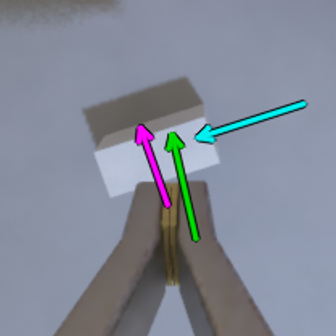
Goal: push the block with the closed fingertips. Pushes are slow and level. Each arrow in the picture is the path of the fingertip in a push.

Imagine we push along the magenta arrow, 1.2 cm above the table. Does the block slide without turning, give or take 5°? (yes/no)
no
